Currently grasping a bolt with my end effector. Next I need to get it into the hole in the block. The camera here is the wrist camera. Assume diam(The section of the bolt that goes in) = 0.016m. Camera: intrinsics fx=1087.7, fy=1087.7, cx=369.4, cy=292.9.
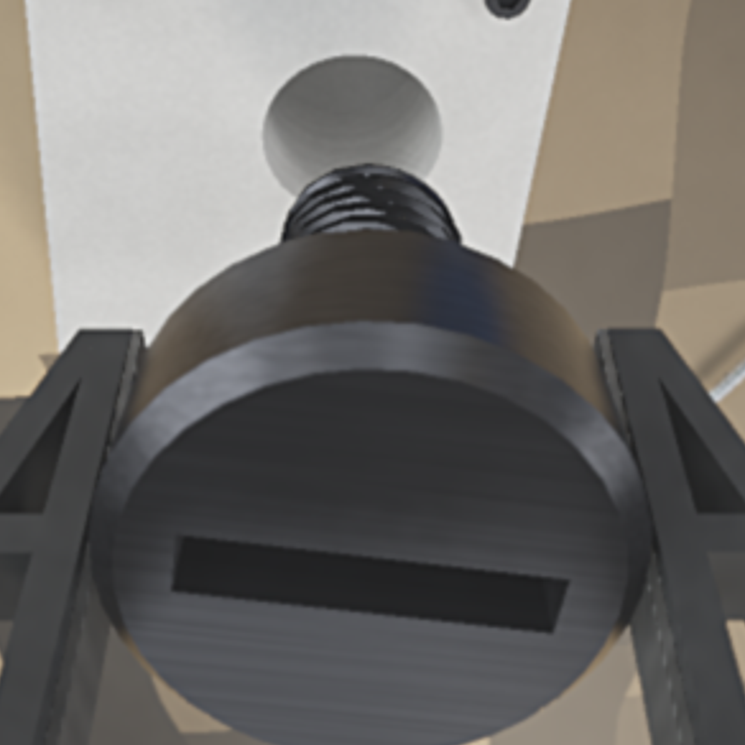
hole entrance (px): [352, 138]
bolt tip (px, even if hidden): [370, 245]
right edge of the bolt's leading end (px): [453, 238]
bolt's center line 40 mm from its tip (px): [370, 567]
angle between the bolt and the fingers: 16°
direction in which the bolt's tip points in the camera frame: [0.00, -0.47, 0.88]
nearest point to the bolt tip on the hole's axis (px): [358, 193]
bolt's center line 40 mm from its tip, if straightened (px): [413, 642]
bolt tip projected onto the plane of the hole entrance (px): [363, 188]
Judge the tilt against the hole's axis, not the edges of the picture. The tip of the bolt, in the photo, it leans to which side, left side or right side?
right
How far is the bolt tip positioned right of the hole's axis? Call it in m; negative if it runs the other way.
0.0005
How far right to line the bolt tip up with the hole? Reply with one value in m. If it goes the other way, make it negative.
-0.0005
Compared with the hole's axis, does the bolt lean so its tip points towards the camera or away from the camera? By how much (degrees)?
away, 9°
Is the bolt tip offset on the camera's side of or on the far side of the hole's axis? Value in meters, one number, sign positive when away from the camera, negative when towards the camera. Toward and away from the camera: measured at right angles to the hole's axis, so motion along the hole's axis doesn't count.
0.0054
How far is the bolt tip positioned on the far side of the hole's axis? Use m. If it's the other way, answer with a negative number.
0.0054
